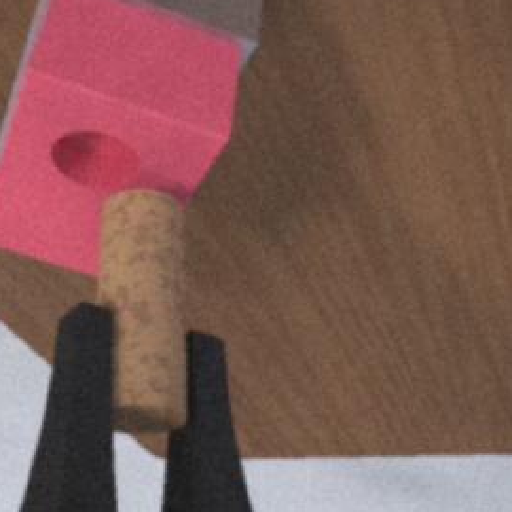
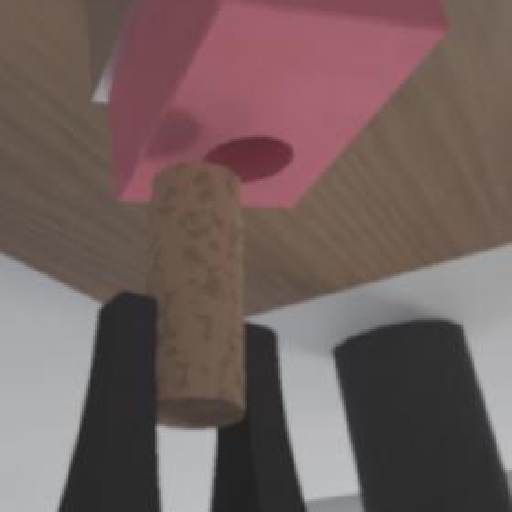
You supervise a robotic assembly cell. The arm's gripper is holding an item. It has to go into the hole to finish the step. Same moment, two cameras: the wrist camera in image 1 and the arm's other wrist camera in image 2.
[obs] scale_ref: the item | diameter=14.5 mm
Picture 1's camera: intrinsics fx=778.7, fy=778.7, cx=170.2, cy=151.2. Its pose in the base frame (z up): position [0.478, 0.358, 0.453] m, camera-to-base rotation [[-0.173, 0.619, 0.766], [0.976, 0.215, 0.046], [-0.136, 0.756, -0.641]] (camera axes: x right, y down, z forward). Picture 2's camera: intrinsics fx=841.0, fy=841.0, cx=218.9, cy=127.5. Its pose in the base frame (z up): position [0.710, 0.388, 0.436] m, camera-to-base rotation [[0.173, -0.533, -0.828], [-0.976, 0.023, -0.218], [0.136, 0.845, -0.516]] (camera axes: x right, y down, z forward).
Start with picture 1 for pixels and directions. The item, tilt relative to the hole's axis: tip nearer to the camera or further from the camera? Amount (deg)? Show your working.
If it were straight, the item would be seen about 55° from end-on
It's seen about 59° from end-on
Its tail end leans 59 - 55 = 4° further from the camera, so its tip points nearer to the camera
So: Nearer, 4 degrees
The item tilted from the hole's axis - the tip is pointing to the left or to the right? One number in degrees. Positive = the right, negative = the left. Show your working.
Tip at (142,211)
30 mm back along its center line: (138,377)
If it were straight, that would be at (111,369)
The difference has a component of 28.7 px to the right
At about 6.49 px/mm, that's 28.7 / 6.49 = 4.4 mm
Its tail end leans asin(4.4 / 30) = 8° that way, so its tip points to the left
So: -8
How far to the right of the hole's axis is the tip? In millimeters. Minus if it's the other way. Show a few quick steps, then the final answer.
Tip at (142,211), hole at (95,161)
Gap along the axis ≈ 6.2 mm
Pushed straight in, it lands at (148,184)
Its miss has a component of 56.1 px to the right
Scale that way ≈ 5.54 px/mm
Offset = 56.1 / 5.54 = 10.1 mm
So: 10.1
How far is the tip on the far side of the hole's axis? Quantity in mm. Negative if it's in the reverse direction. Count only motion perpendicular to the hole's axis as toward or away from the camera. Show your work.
Picture 1: tip at (142,211), hole at (95,161)
Picture 2: tip at (196,186), hole at (246,161)
Let g be the gap along the axis, d the offset away from picture 1's camera, and s the offset to the right in picture 1
s ≈ 10.1 mm
In picture 1 it looks 6.5 mm out along the axis: 0.79 g + 0.61 d - 0.03 s = 6.5
In picture 2 it looks 2.6 mm out along the axis: 0.88 g - 0.46 d - 0.14 s = 2.6
Solving: g = 6.2 mm, d = 3.1 mm
So: 3.1
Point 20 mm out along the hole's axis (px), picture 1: (71,255)
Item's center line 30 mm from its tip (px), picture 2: (193,366)
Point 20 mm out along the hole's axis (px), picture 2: (266,269)
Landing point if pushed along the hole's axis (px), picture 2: (191,153)
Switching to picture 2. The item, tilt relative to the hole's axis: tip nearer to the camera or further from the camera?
Further
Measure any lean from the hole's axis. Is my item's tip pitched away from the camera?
Yes.
